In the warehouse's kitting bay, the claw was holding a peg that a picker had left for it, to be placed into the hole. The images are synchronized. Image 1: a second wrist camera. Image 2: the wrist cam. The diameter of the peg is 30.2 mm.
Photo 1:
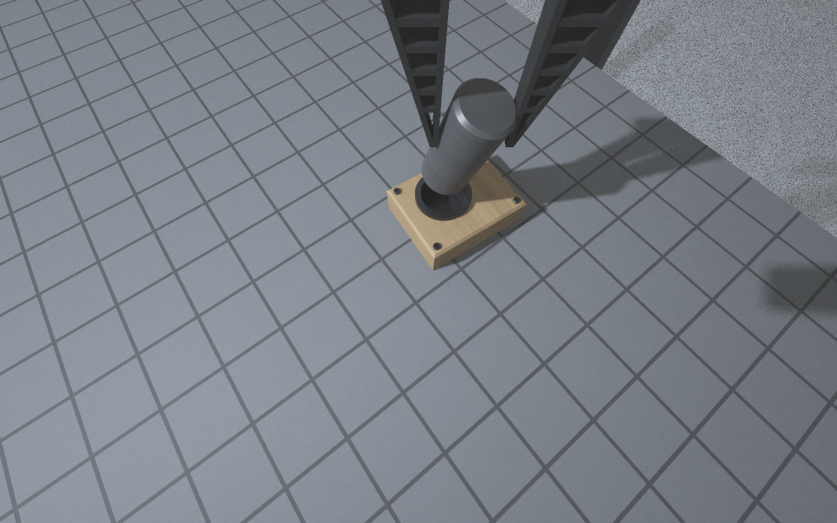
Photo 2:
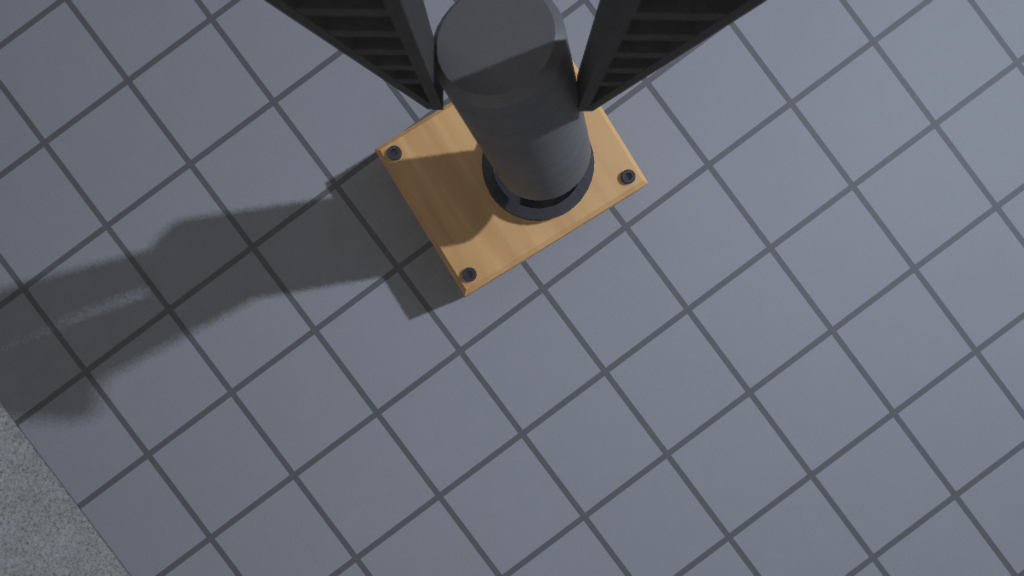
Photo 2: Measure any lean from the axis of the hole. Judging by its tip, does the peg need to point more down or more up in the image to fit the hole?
up
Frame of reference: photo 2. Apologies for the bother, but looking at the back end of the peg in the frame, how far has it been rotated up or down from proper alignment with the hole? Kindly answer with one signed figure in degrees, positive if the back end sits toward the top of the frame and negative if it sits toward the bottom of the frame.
+11°
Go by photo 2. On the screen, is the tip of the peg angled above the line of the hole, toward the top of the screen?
No
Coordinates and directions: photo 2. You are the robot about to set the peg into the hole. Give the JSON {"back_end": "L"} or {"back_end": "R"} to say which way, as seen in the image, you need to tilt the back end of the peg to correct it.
{"back_end": "R"}
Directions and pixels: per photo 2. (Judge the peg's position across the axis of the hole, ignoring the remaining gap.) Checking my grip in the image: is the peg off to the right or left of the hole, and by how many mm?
Right, 0.7 mm
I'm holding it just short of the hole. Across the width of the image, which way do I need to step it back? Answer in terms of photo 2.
To the left.
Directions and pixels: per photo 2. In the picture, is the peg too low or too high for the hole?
It's too low in the picture.
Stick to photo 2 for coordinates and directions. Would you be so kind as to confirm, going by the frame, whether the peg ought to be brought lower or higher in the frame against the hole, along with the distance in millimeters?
Higher, 1.6 mm
